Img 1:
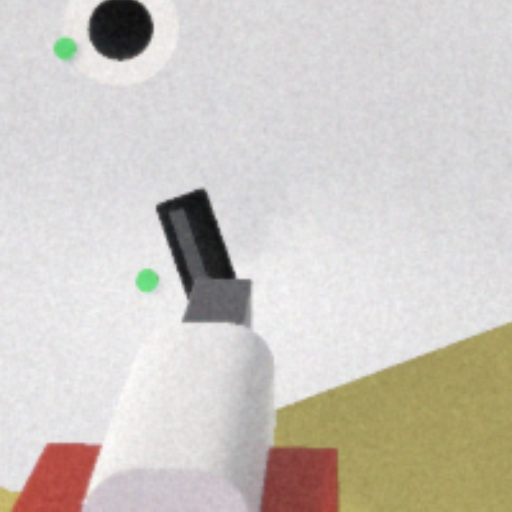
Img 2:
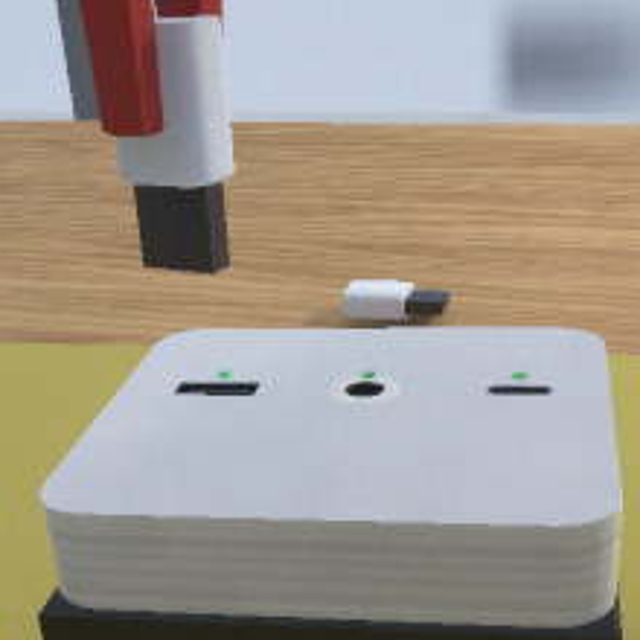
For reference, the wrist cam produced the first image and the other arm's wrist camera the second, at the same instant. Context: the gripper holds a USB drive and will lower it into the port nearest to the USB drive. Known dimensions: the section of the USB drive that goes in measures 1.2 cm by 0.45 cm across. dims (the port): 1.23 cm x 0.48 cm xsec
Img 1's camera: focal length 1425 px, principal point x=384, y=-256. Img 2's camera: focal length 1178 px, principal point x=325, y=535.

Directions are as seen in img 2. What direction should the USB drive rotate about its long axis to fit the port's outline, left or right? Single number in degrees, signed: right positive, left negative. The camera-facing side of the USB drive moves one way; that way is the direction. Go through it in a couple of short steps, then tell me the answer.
Across its tip, its midline runs from x=152, y=263 to x=222, y=271
Matched to the port, that would run from x=145, y=267 to x=228, y=266
So it's rolled about 21° left
Answer: 21
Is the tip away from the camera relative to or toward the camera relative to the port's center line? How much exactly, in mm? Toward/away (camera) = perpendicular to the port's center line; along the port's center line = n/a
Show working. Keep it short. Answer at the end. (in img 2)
Img 2: tip at x=186, y=267, port at x=216, y=388
Img 1: tip at x=222, y=354, port at x=202, y=259
Let g be the gap along the axis, d the offset away from img 2's camera, and s the offset to the right in img 2
s ≈ -2.3 mm
In img 2 it looks 17.1 mm out along the axis: 0.93 g + 0.37 d = 17.1
In img 1 it looks 3.1 mm across the axis (right is positive): -0.66 d - 0.75 s = 3.1
Solving: g = 19.2 mm, d = -2.1 mm
Answer: 2.1 mm toward
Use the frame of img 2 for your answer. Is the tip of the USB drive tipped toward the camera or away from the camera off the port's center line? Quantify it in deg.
2° toward
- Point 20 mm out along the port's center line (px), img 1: x=181, y=351
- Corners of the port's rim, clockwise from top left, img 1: x=154, y=204, x=204, y=186, x=249, y=314, x=199, y=333
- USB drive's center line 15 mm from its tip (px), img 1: x=199, y=452
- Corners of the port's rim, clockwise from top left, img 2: x=181, y=382, x=260, y=382, x=253, y=395, x=172, y=394
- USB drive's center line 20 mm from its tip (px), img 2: x=170, y=116
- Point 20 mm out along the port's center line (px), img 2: x=201, y=256
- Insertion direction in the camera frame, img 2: [0.06, 0.87, 0.49]
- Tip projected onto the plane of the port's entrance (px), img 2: x=202, y=395
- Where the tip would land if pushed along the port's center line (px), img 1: x=236, y=265
